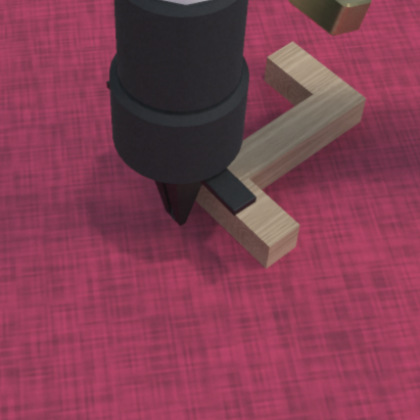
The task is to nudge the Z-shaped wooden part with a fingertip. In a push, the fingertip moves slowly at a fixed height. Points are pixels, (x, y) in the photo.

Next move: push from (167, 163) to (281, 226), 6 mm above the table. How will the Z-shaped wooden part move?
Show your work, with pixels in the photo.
In the photo, it goes mostly right.
The center of mass is at (280, 146). Projected to the push's height, it's at (279, 152).
The push's line passes below the center of mass.
Pushing right, below the center of mass, turns it counterclockwise.
Answer: It slides, and turns counterclockwise by about 40° (seen from above).
